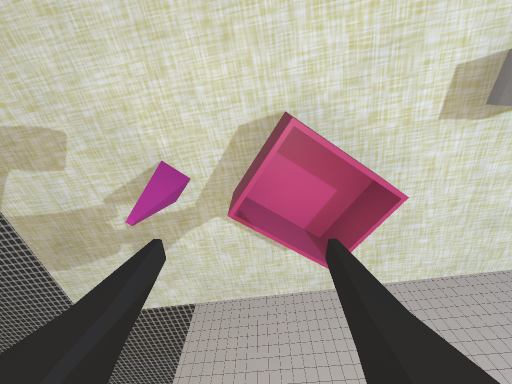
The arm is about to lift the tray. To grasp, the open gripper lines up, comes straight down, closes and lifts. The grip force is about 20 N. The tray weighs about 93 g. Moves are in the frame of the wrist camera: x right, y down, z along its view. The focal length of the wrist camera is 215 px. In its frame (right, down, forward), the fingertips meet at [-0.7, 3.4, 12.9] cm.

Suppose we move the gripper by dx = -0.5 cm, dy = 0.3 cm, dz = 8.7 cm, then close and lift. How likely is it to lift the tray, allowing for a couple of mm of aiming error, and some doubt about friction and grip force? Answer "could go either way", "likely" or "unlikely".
could go either way
